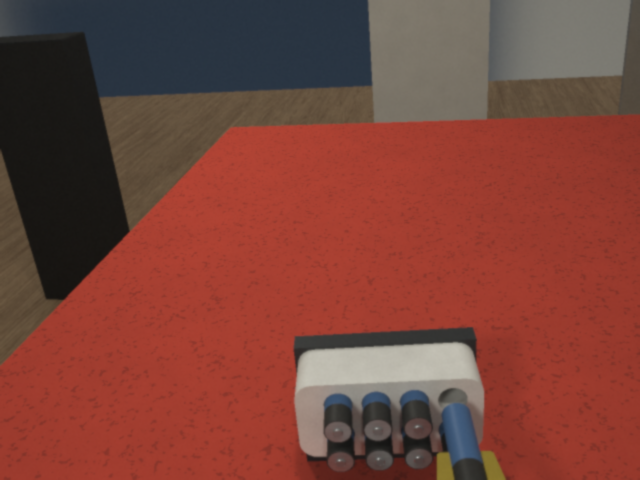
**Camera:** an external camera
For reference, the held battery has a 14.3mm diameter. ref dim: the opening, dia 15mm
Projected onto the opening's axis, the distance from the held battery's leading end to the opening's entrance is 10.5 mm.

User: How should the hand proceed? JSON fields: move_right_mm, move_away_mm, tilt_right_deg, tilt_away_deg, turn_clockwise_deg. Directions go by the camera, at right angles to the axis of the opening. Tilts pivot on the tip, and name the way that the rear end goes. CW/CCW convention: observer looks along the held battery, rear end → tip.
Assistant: {"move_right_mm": 0.0, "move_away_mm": -0.1, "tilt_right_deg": 0, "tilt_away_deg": 0, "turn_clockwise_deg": 0}
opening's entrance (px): (452, 399)
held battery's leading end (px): (455, 413)
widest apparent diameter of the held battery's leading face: 29 px
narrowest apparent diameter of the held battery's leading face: 22 px
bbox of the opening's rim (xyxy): [438, 388, 467, 411]
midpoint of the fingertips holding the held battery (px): (464, 454)
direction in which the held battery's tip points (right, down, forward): [0.04, -0.44, 0.90]
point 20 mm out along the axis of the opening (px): (458, 426)
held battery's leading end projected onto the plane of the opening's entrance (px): (452, 399)
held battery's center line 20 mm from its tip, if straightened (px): (462, 442)
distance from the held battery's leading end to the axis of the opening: 0.1 mm
